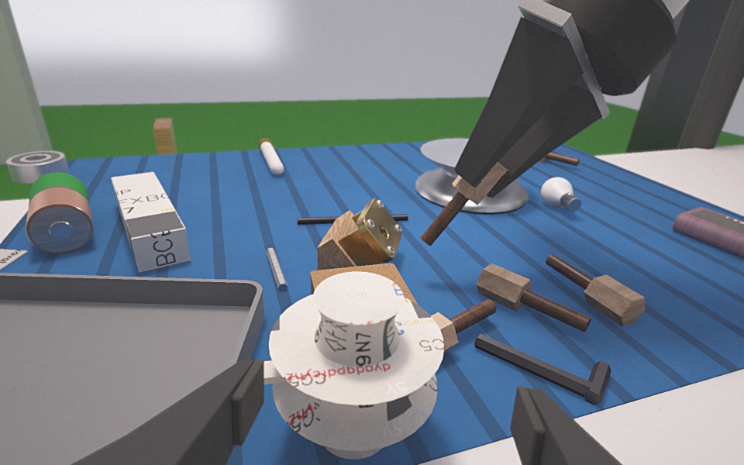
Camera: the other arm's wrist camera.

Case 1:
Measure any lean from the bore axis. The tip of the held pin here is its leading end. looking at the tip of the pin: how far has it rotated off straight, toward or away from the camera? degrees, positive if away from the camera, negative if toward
-7.0°
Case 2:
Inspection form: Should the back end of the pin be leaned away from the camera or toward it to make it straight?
The back end should be leaned 7.0° toward the camera.
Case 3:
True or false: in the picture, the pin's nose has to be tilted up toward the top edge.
True
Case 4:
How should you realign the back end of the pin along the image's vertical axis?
Tilt it down
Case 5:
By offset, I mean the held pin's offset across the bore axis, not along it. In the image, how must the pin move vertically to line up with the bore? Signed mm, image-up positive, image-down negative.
+17 mm
